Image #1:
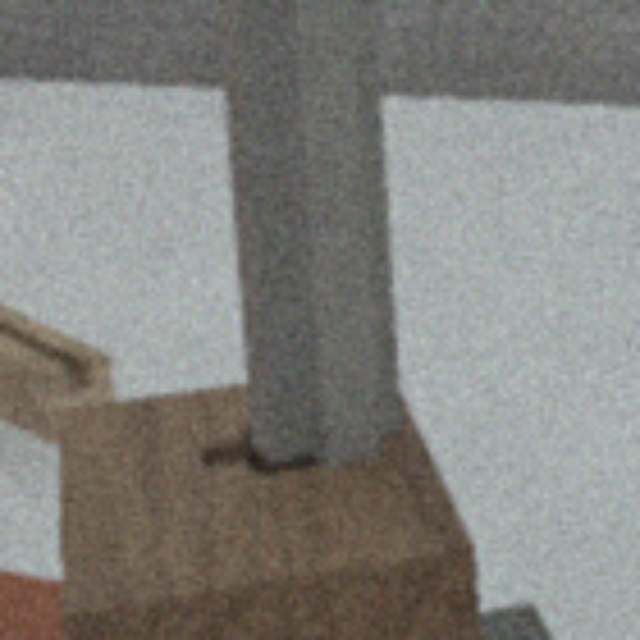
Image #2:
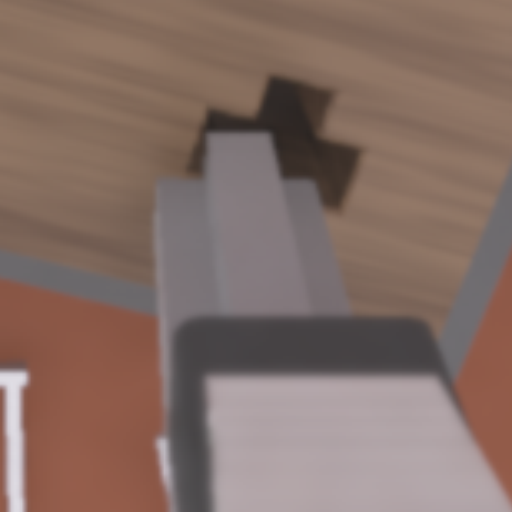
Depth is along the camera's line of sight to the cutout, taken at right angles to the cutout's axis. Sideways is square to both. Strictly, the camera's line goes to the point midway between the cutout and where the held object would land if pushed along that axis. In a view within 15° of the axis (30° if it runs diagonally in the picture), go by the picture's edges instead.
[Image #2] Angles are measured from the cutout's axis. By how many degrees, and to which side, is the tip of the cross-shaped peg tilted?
3° to the right
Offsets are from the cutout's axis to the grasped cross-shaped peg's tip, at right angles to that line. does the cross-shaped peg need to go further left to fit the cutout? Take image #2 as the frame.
no
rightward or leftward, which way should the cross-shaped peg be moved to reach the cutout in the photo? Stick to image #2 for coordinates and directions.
rightward
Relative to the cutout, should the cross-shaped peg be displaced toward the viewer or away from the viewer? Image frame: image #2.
Toward the viewer
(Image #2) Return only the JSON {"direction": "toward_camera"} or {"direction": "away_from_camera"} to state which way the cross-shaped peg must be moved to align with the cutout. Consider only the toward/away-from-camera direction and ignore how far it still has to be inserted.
{"direction": "toward_camera"}
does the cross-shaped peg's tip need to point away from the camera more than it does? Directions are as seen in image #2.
no
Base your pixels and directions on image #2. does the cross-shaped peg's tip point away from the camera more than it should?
yes
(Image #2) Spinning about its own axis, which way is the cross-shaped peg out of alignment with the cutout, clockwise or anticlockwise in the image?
It's out anticlockwise.
